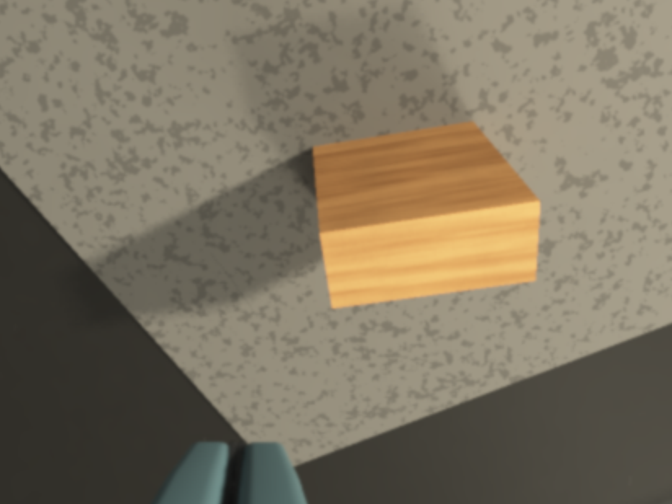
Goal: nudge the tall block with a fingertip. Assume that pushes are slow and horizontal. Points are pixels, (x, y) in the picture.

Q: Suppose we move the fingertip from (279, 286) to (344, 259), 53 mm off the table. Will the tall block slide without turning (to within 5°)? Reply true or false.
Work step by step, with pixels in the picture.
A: In the picture, it goes mostly right.
The center of mass is at (409, 205). Projected to the push's height, it's at (418, 228).
The push's line passes through the center of mass.
Pushing right, through the center of mass, slides it with almost no turn.
Answer: true
